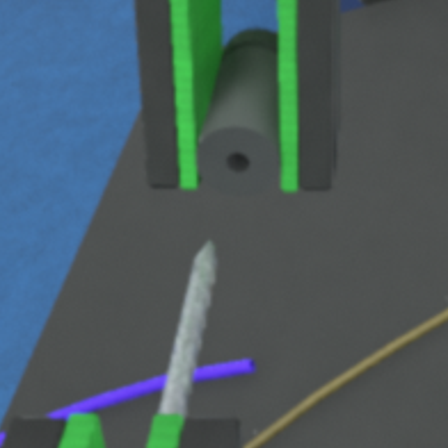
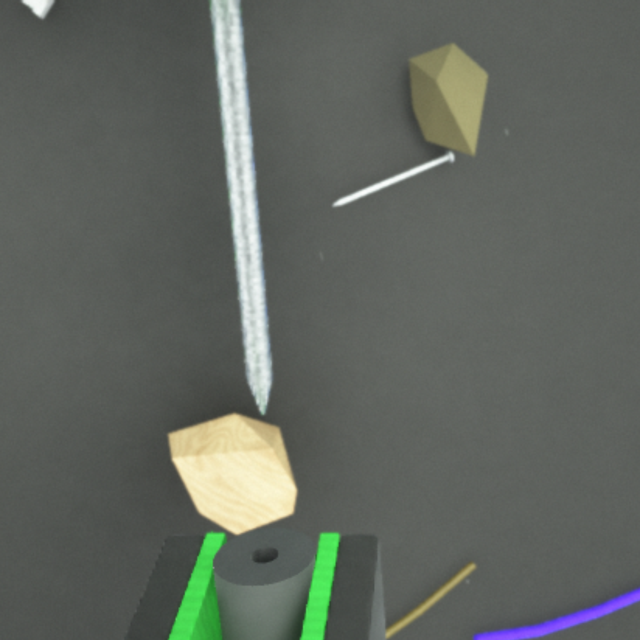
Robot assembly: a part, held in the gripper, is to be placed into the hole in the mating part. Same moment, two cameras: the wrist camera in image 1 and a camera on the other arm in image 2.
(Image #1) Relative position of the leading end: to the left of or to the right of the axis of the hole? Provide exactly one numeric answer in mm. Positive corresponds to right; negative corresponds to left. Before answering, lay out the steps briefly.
Leading end at (210, 241), hole at (237, 162)
Gap along the axis ≈ 13.7 mm
Pushed straight in, it lands at (228, 162)
Its miss has a component of 9.7 px left
Scale that way ≈ 9.67 px/mm
Offset = 9.7 / 9.67 = 1.0 mm
Answer: -1.0
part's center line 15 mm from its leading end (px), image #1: (186, 351)
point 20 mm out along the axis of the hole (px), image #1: (212, 284)
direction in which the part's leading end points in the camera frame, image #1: [-0.01, -0.59, 0.81]
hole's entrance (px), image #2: (264, 555)
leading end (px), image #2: (263, 413)
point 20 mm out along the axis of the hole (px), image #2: (243, 341)
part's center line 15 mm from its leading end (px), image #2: (246, 231)
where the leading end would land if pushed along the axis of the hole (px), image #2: (276, 555)
